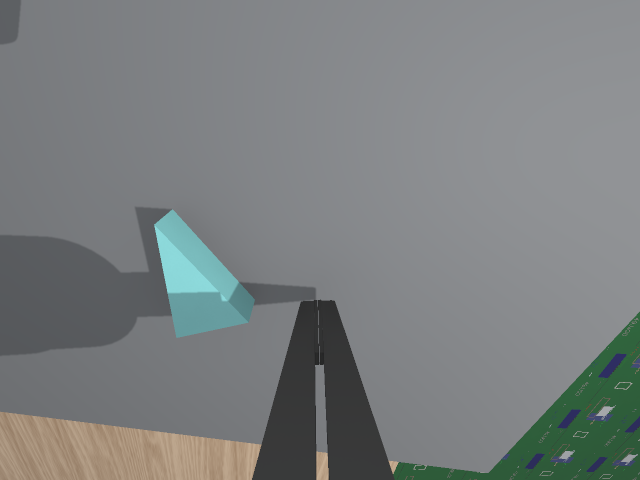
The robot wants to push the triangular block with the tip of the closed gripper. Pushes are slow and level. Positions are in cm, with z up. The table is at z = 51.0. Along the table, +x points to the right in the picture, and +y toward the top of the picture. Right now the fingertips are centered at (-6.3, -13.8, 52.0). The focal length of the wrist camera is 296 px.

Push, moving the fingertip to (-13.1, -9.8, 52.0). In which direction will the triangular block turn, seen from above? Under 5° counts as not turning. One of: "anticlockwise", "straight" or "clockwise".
anticlockwise
